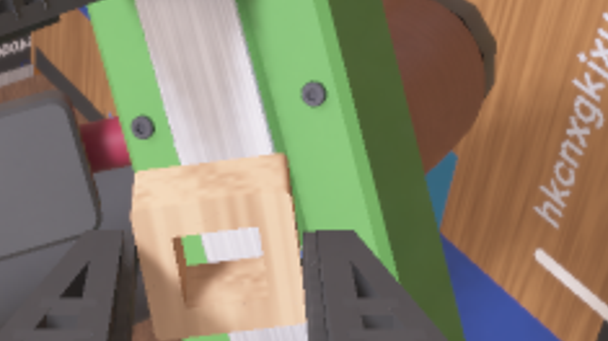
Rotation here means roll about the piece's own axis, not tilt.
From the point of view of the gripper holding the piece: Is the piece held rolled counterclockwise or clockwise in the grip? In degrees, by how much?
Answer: counterclockwise, 8 deg

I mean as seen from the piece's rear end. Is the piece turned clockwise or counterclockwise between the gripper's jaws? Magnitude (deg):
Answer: counterclockwise, 8 deg

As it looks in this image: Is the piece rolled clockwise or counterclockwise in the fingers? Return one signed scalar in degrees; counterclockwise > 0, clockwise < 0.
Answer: +8

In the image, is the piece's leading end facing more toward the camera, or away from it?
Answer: away
